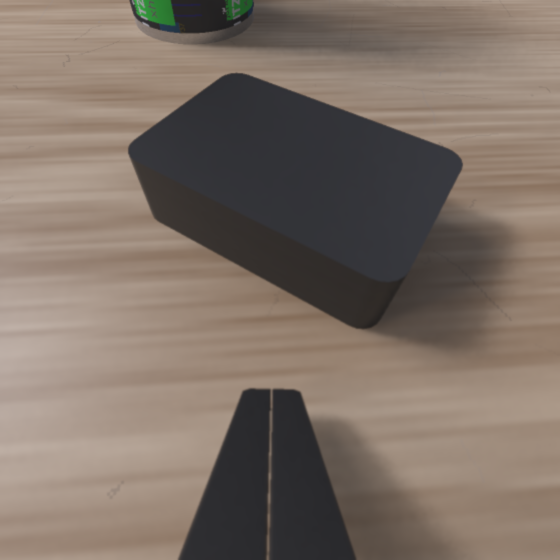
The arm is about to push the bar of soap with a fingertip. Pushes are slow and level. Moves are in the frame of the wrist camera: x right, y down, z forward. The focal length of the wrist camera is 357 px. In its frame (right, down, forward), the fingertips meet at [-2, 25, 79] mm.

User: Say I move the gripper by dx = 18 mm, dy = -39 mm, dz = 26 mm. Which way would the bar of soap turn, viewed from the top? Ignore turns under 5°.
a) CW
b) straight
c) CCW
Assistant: c
